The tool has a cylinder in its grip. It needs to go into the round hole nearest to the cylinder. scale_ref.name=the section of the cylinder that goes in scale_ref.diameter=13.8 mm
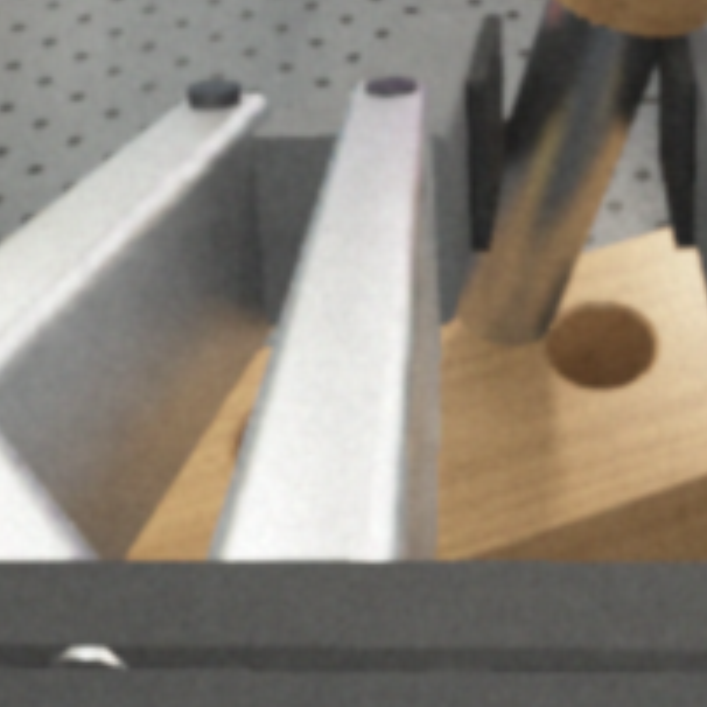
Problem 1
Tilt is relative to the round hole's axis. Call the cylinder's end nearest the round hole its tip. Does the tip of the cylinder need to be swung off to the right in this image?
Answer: Yes.
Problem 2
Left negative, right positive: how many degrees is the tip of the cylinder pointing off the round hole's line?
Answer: -16°
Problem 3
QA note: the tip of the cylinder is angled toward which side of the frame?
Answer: Left
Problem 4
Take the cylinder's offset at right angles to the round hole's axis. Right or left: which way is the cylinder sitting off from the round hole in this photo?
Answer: left
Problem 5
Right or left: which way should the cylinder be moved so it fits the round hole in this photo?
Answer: right
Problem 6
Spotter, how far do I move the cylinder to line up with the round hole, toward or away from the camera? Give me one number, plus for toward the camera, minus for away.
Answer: +4.0 mm
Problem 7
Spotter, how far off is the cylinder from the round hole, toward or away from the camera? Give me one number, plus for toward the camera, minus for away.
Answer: -4.0 mm
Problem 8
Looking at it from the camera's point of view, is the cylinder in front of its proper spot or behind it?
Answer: behind
